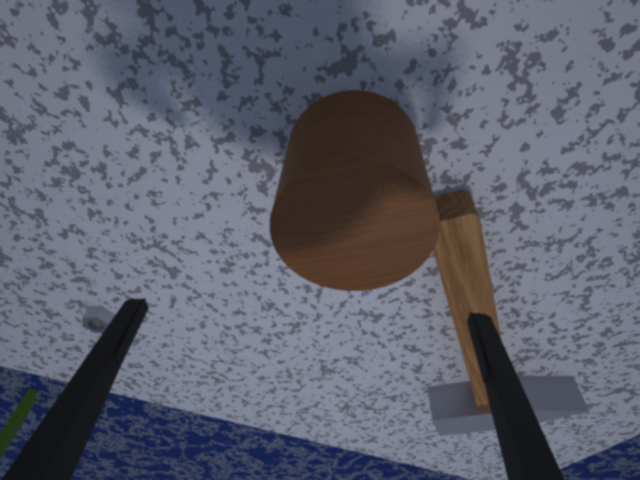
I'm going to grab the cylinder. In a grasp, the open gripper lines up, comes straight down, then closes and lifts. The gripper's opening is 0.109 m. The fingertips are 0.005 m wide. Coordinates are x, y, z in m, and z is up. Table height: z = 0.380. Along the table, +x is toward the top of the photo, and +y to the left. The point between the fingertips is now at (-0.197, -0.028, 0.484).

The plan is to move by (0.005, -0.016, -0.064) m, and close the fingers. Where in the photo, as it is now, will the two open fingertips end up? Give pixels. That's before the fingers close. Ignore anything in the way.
(232, 189) and (475, 197)

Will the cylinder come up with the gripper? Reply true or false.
true
